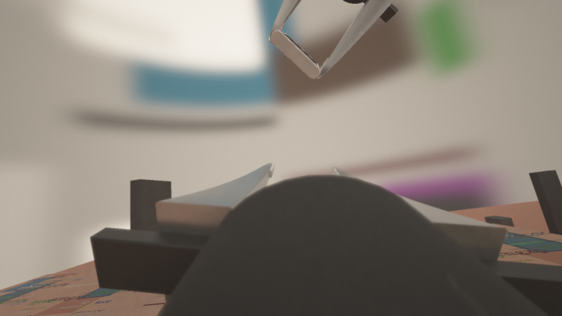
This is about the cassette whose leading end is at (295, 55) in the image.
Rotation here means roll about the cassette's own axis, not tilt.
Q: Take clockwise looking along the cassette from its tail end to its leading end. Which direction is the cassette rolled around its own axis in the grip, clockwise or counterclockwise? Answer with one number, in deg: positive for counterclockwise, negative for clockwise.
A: 5

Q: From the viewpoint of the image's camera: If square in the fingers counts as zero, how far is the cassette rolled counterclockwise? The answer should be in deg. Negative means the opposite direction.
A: -5

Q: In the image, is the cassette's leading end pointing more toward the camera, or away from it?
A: toward
